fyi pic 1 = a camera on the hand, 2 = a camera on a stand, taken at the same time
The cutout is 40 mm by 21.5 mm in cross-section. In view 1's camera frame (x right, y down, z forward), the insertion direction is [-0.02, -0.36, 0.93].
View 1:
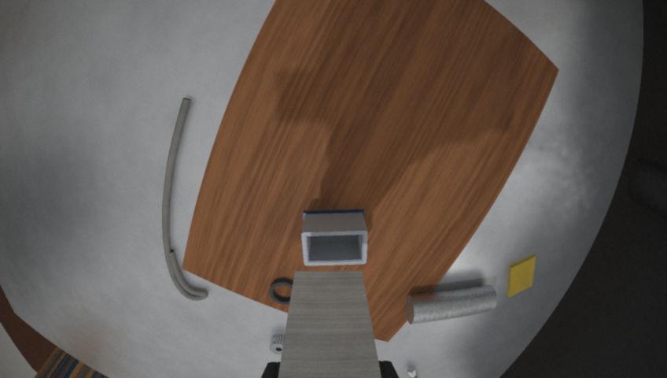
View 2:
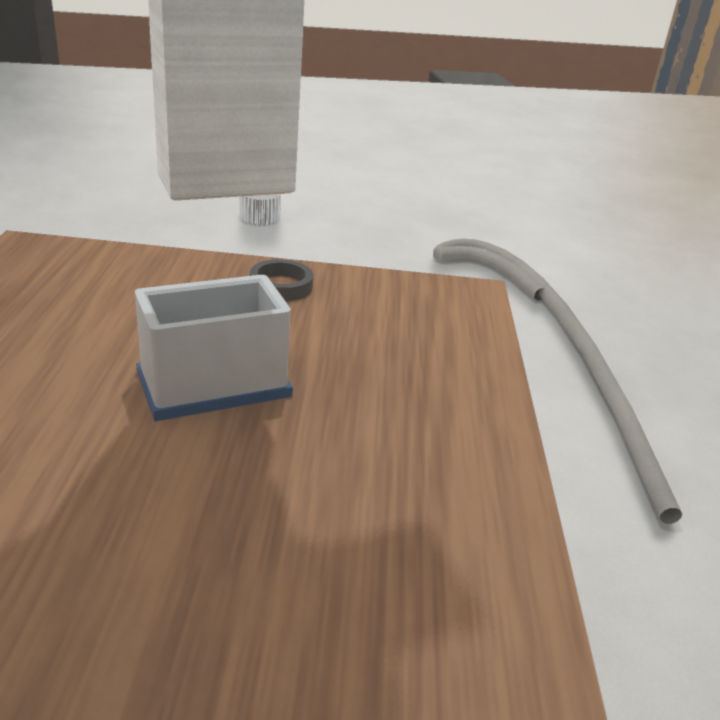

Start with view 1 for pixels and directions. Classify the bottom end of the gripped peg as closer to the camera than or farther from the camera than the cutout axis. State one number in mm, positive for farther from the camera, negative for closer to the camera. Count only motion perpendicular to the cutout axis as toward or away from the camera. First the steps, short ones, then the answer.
View 1: tip at (328, 283), cutout at (334, 249)
View 2: tip at (226, 186), cutout at (212, 300)
Let g be the gap along the axis, d the offset away from view 1's camera, and s the offset to the right in view 1
s ≈ -5.0 mm
In view 1 it looks 20.7 mm out along the axis: 0.53 g + 0.85 d + 0.02 s = 20.7
In view 2 it looks 35.9 mm out along the axis: 0.88 g + 0.46 d - 0.12 s = 35.9
Solving: g = 40.5 mm, d = -0.8 mm
So: -0.8
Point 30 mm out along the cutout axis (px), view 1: (336, 273)
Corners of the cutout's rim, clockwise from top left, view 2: (146, 292), (258, 279), (278, 307), (160, 323)
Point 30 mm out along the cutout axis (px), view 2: (210, 217)
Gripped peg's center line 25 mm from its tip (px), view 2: (226, 106)
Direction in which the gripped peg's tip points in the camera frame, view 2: [-0.09, 0.83, 0.55]
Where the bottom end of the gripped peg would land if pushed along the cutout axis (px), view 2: (227, 299)
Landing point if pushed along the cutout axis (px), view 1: (328, 248)
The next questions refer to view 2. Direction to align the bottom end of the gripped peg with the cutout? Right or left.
Left
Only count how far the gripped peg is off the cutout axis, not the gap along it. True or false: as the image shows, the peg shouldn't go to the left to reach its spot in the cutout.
False
